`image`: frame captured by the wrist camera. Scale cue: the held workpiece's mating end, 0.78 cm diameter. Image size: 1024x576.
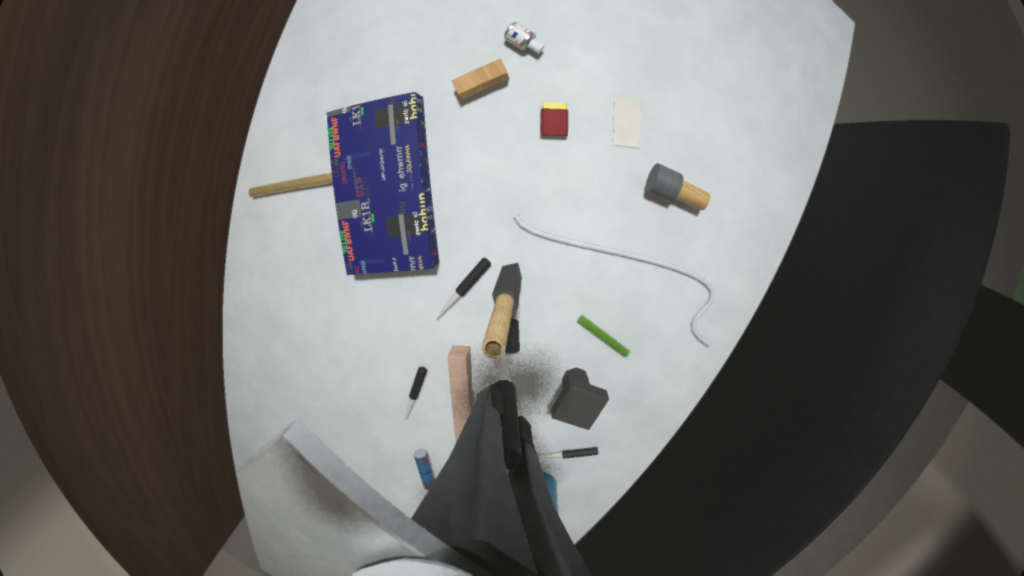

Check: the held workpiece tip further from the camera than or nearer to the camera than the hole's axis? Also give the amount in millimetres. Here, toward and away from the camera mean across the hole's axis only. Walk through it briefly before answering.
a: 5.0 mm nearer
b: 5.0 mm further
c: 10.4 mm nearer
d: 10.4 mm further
Tip at (502, 347), hole at (493, 348)
Gap along the axis ≈ 5.8 mm
Pushed straight in, it lands at (503, 342)
Its miss has a component of 7.8 px nearer to the camera
Scale that way ≈ 1.57 px/mm
Offset = 7.8 / 1.57 = 5.0 mm
=> a

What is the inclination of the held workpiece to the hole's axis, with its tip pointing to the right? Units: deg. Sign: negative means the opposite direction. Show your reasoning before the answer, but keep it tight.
Tip at (502, 347)
50 mm back along its center line: (504, 402)
If it were straight, that would be at (492, 400)
The difference has a component of 12.2 px to the right
At about 2.35 px/mm, that's 12.2 / 2.35 = 5.2 mm
Its back end leans asin(5.2 / 50) = 6° that way, so its tip points to the left
=> -6

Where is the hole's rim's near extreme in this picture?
(494, 341)

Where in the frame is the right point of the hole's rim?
(501, 350)
